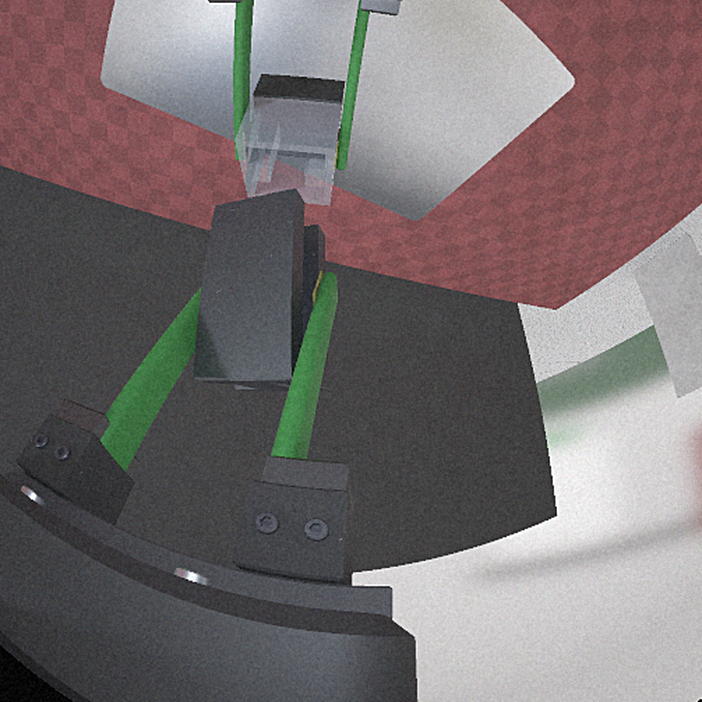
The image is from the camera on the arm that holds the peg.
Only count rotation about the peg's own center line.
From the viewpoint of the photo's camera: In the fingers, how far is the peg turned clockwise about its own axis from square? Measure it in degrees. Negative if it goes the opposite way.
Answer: -9.8
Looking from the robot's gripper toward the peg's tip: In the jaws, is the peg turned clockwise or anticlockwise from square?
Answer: Anticlockwise
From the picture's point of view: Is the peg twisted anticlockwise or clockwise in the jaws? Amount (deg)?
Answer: Anticlockwise, 9.8 degrees
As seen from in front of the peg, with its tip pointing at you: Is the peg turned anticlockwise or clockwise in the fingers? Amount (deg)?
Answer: Clockwise, 9.8 degrees
